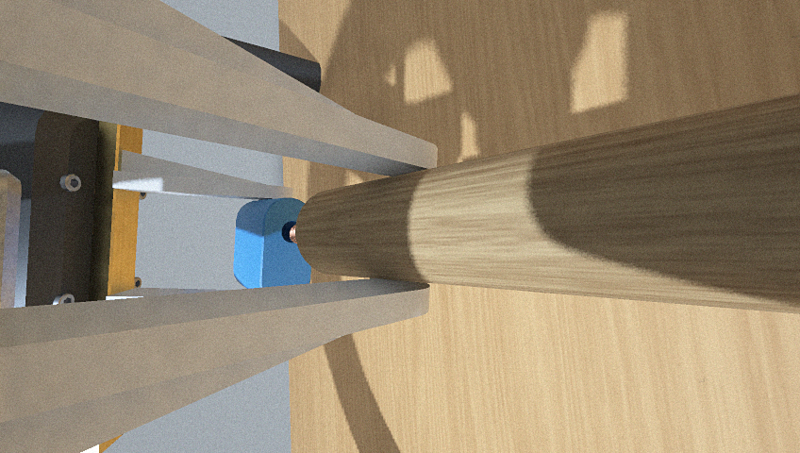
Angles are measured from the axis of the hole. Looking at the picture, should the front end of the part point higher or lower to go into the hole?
higher
